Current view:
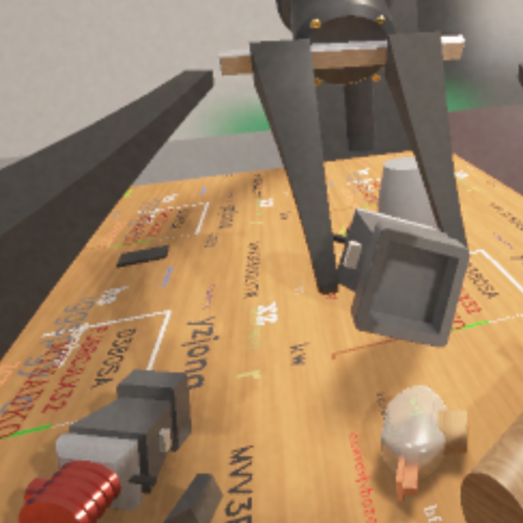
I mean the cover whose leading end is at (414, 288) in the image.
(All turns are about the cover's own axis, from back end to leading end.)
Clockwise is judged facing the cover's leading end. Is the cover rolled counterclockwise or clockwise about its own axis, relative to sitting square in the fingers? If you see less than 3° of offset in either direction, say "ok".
clockwise

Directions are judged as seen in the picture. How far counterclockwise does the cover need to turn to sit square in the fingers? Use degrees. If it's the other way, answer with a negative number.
22

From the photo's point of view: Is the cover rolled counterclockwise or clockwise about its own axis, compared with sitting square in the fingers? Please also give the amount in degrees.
22° clockwise

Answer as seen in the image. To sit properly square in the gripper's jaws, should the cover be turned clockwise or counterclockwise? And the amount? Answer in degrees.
22° counterclockwise
